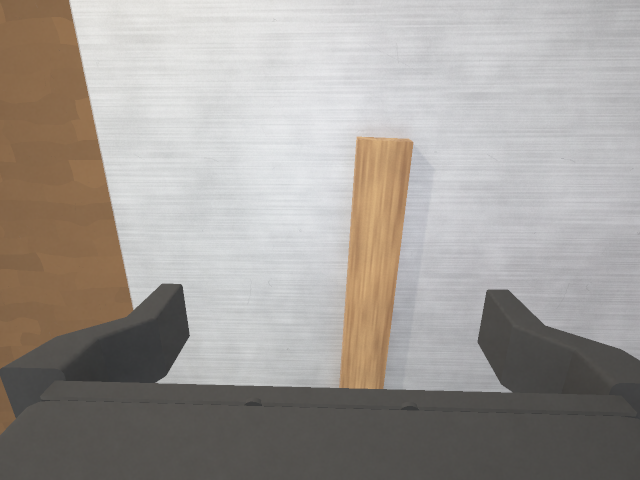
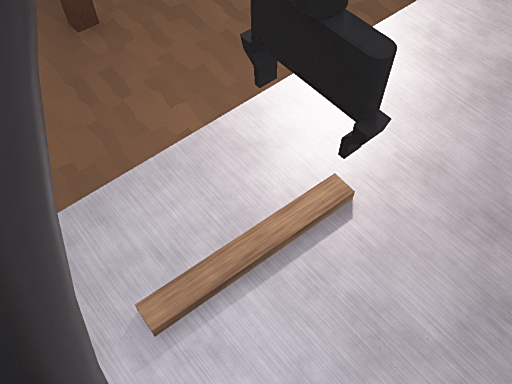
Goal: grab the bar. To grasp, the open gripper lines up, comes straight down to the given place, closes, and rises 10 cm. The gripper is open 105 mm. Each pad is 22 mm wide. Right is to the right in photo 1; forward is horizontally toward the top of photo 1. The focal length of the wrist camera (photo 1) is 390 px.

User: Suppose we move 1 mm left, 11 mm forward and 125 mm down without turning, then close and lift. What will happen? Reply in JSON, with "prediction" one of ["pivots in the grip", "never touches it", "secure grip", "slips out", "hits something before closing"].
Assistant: {"prediction": "secure grip"}
